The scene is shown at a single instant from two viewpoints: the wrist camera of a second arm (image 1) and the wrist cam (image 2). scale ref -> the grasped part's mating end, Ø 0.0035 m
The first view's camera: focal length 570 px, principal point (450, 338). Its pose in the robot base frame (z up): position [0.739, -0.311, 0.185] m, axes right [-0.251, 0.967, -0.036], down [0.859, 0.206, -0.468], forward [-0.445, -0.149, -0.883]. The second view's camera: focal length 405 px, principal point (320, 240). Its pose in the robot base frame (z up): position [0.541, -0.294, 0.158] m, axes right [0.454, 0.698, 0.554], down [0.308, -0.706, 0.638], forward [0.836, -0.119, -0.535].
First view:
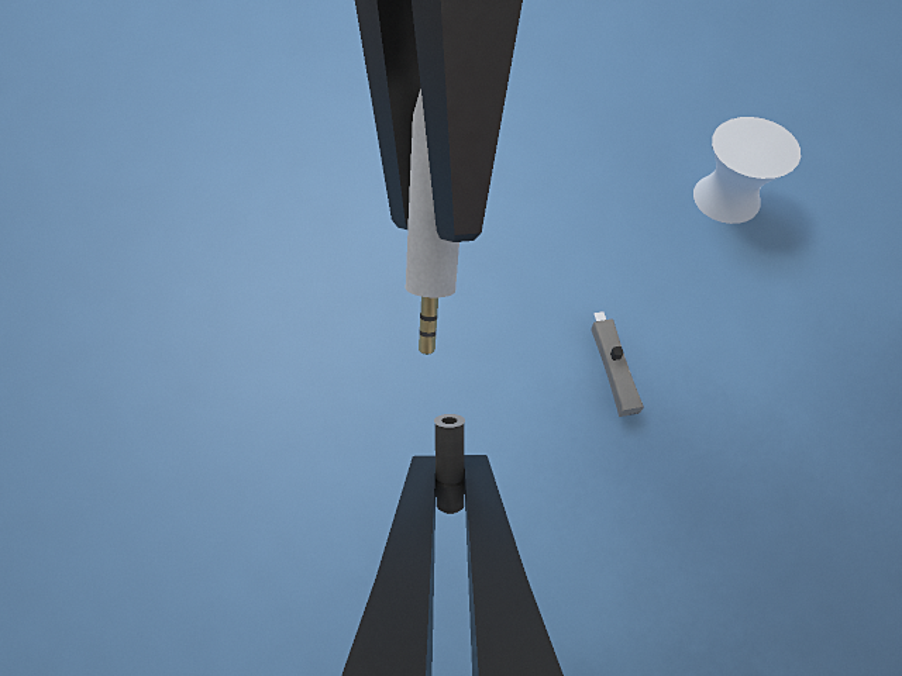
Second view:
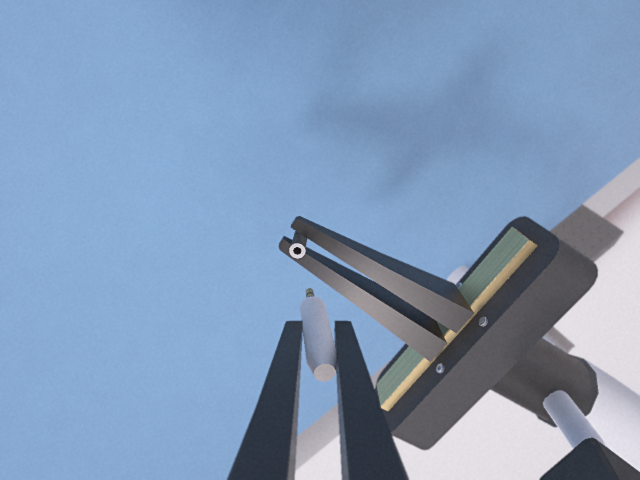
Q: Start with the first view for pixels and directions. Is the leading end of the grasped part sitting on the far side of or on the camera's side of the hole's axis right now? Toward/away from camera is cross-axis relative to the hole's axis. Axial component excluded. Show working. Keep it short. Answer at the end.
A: The first view: tip at (426, 352), hole at (449, 420)
The second view: tip at (309, 291), hole at (297, 250)
Let g be the gap along the axis, d the offset away from the first view's camera, and s the offset to the right in the first view
s ≈ -4.9 mm
In the first view it looks 14.3 mm out along the axis: 0.91 g + 0.42 d + 0.01 s = 14.3
In the second view it looks 8.9 mm across the axis (right is positive): -0.95 d + 0.31 s = 8.9
Solving: g = 20.8 mm, d = -11.0 mm
=> camera's side
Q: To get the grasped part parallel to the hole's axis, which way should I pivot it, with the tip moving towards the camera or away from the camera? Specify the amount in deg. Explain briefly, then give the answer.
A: Tip at (426, 352)
20 mm back along its center line: (432, 260)
If it were straight, that would be at (424, 257)
The difference has a component of 2.0 px towards the camera
At about 0.8 px/mm, that's 2.0 / 0.8 = 2.5 mm
Its back end leans asin(2.5 / 20) = 7° that way, so its tip points away from the camera
=> towards, 7 degrees
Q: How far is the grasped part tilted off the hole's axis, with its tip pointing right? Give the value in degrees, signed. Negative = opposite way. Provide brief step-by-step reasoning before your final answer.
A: Tip at (426, 352)
20 mm back along its center line: (432, 260)
If it were straight, that would be at (424, 257)
The difference has a component of 8.0 px right
At about 5.06 px/mm, that's 8.0 / 5.06 = 1.6 mm
Its back end leans asin(1.6 / 20) = 5° that way, so its tip points left
=> -5
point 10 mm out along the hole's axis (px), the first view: (449, 381)
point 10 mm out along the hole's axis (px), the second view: (295, 259)
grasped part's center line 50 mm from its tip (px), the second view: (323, 366)
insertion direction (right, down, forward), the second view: [0.04, -0.35, 0.94]
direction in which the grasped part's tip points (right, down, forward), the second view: [-0.11, -0.35, 0.93]
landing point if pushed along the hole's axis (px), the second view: (312, 270)
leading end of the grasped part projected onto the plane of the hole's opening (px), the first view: (428, 442)
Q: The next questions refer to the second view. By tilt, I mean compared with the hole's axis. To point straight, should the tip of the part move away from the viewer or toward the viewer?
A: toward
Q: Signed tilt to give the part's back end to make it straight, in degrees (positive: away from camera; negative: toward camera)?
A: +2°
